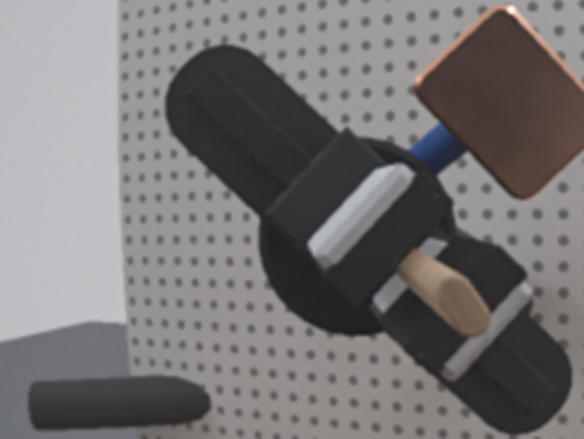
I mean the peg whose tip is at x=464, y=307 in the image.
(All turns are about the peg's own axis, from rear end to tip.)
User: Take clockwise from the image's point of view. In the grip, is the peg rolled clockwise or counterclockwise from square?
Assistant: Clockwise
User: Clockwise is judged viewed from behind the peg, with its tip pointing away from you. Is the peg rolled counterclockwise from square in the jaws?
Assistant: Yes
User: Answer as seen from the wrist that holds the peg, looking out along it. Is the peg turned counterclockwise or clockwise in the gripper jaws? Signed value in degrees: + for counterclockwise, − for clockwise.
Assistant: +11
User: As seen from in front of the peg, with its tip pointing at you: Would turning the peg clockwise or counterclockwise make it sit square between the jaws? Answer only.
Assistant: Counterclockwise
